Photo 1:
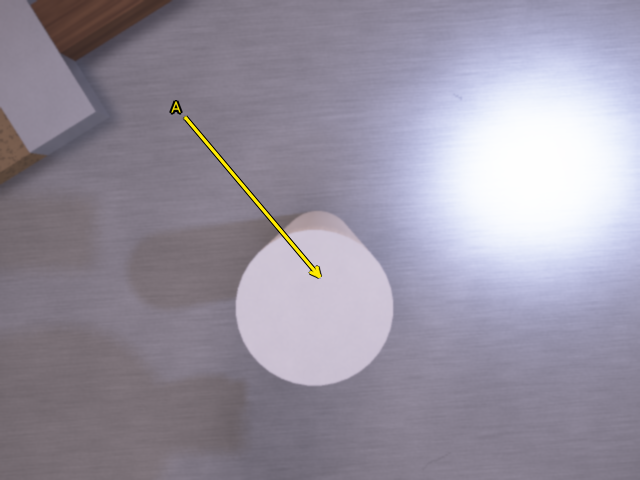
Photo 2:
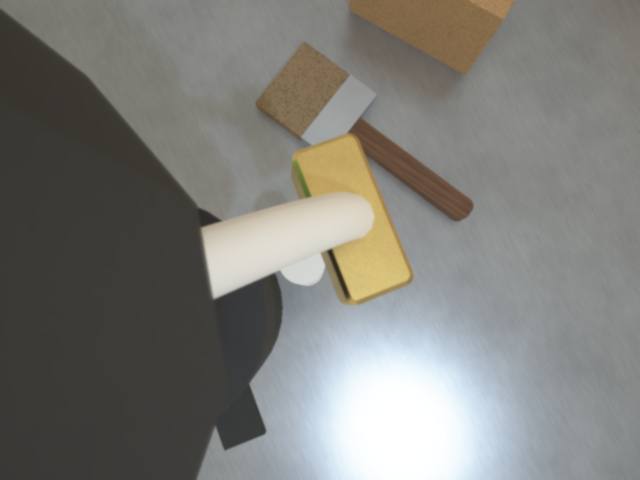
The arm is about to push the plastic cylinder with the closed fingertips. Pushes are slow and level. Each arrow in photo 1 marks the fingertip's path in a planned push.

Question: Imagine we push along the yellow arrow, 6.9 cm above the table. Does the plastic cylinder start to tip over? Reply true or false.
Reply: true
